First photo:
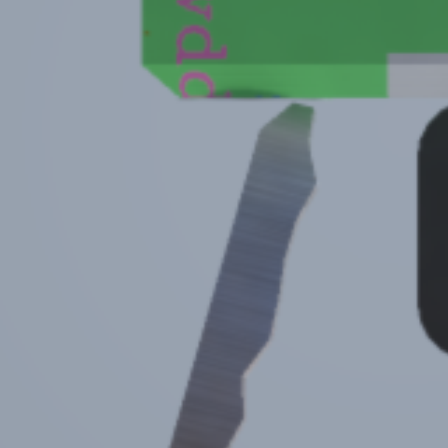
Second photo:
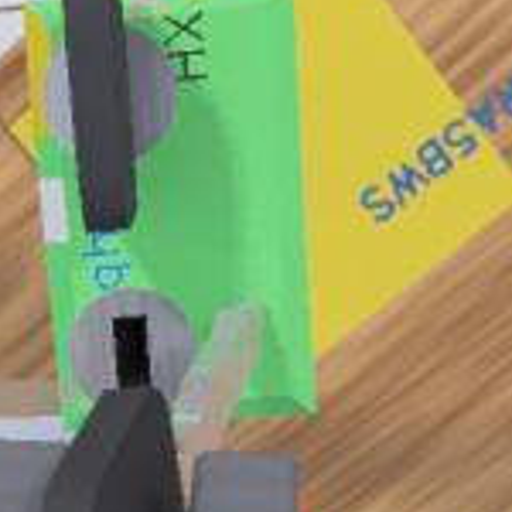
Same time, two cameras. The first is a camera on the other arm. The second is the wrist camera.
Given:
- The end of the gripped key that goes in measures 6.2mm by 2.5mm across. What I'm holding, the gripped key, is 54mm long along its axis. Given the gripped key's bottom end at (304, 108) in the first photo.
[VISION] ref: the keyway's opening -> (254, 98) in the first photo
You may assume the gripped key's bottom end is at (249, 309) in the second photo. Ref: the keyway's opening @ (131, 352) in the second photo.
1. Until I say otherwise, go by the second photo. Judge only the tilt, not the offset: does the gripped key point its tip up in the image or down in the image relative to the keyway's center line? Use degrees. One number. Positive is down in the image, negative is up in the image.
-16

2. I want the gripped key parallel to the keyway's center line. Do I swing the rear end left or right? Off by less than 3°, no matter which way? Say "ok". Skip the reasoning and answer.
Right

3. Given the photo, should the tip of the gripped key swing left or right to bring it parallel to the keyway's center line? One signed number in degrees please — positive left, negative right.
12

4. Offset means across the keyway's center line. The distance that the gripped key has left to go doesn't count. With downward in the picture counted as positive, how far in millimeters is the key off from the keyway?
-4.3 mm

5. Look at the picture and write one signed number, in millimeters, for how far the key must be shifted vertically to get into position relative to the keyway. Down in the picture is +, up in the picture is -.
+4.3 mm

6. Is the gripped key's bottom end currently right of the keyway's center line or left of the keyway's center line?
Right

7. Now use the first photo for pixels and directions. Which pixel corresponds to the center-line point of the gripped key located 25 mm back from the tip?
(226, 390)

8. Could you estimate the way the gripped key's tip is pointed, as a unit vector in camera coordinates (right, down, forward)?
[0.25, -0.94, 0.22]

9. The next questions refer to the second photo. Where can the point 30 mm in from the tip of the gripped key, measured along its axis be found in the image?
(171, 467)

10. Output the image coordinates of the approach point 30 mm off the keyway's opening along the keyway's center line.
(111, 421)

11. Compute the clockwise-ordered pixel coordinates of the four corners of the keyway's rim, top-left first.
(111, 317), (146, 314), (151, 387), (117, 389)

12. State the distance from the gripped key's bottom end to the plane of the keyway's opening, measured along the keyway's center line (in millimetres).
0.9 mm

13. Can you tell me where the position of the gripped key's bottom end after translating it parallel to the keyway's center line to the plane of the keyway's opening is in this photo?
(249, 308)

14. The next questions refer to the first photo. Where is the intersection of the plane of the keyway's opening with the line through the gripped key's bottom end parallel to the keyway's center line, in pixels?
(304, 98)
